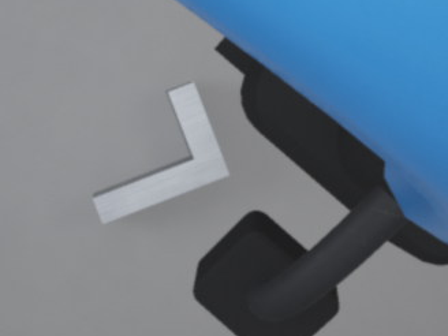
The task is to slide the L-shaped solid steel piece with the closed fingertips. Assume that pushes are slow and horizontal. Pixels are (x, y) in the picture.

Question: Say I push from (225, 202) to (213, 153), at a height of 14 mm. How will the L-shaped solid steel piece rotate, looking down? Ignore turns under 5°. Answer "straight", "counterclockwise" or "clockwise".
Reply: counterclockwise
